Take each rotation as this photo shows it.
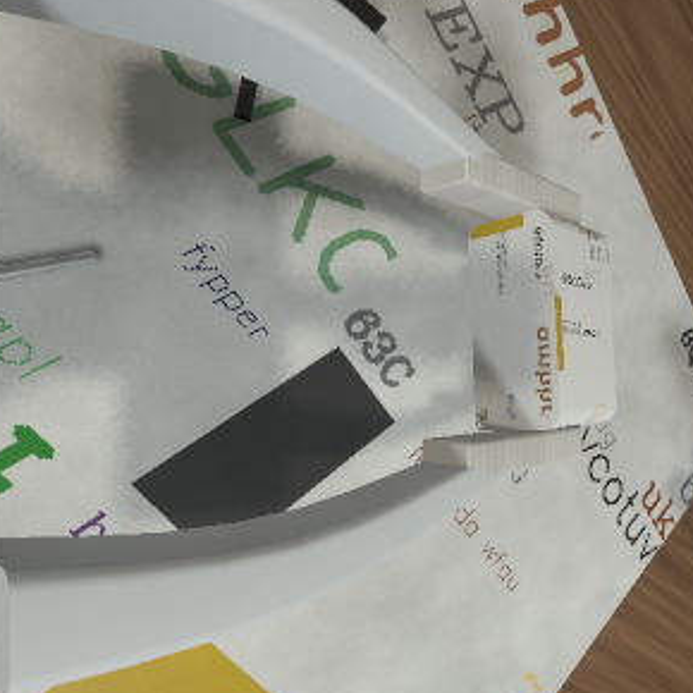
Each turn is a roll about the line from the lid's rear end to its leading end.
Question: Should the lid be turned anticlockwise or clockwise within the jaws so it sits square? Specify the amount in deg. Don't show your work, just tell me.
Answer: clockwise, 3°
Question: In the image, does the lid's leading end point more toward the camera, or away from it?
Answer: away
